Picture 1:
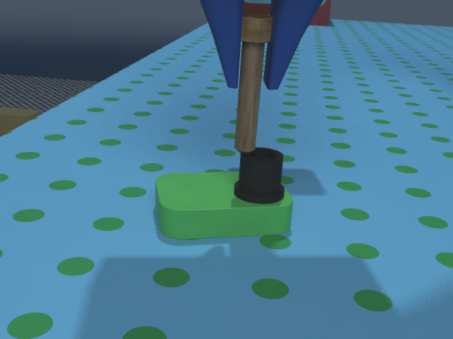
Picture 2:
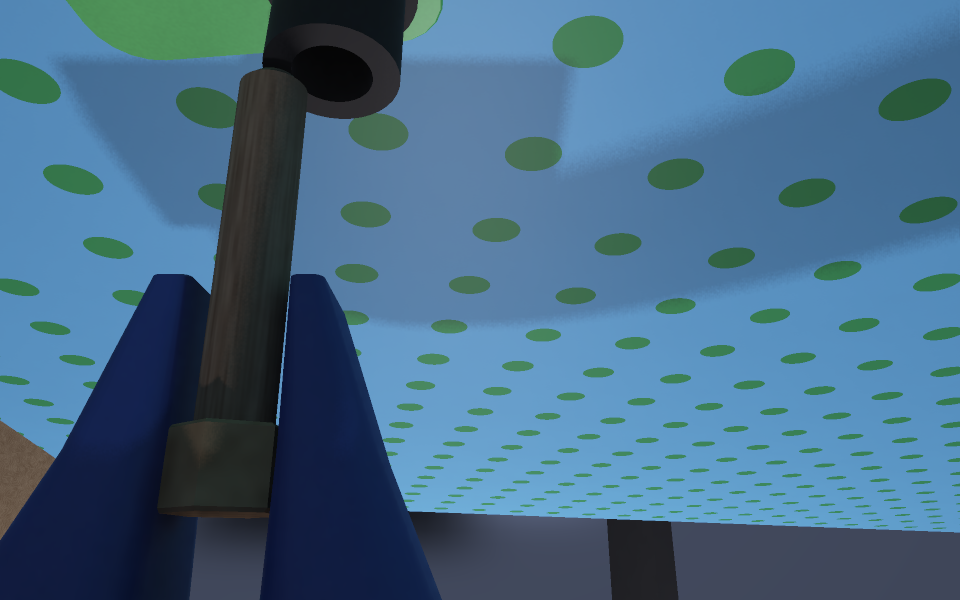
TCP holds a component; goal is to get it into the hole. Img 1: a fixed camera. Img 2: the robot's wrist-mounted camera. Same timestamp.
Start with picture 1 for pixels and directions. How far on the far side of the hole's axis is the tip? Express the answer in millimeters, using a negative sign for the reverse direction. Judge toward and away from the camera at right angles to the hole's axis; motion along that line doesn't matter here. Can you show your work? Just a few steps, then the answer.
Picture 1: tip at [244, 150], hole at [261, 154]
Picture 2: tip at [275, 81], hole at [332, 75]
Let g be the gap along the axis, d the offset away from picture 1's camera, and s the offset to the right in picture 1
s ≈ -8.4 mm
In picture 1 it looks 0.9 mm out along the axis: 0.95 g + 0.32 d + 0.01 s = 0.9
In picture 2 it looks 2.4 mm out along the axis: 0.76 g - 0.65 d - 0.07 s = 2.4
Solving: g = 1.4 mm, d = -1.1 mm
Answer: -1.1
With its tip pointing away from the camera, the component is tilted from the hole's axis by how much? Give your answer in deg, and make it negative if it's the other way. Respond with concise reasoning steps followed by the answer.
If it were straight, the component would be seen about 72° from end-on
It's seen about 67° from end-on
Its back end leans 72 - 67 = 5° towards the camera, so its tip points away from the camera
Answer: 5
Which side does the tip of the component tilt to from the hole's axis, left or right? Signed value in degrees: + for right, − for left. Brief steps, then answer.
Tip at [244, 150]
50 mm back along its center line: [253, 45]
If it were straight, that would be at [251, 43]
The difference has a component of 2.0 px right
At about 2.29 px/mm, that's 2.0 / 2.29 = 0.9 mm
Its back end leans asin(0.9 / 50) = 1° that way, so its tip points left
Answer: -1
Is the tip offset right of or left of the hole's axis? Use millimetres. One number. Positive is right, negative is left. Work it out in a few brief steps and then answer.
Tip at [244, 150], hole at [261, 154]
Gap along the axis ≈ 1.4 mm
Pushed straight in, it lands at [244, 153]
Its miss has a component of 17.6 px left
Scale that way ≈ 2.11 px/mm
Offset = 17.6 / 2.11 = 8.3 mm
Answer: -8.3
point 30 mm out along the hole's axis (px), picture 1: [266, 92]
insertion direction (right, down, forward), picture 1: [-0.05, 0.93, 0.35]
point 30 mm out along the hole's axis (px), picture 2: [312, 249]
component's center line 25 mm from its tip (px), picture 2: [257, 232]
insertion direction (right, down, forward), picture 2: [0.01, -0.91, 0.42]
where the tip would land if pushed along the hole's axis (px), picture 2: [276, 74]
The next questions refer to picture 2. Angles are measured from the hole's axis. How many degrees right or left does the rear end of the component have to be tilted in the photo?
2° left.
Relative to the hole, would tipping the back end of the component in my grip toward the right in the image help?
No
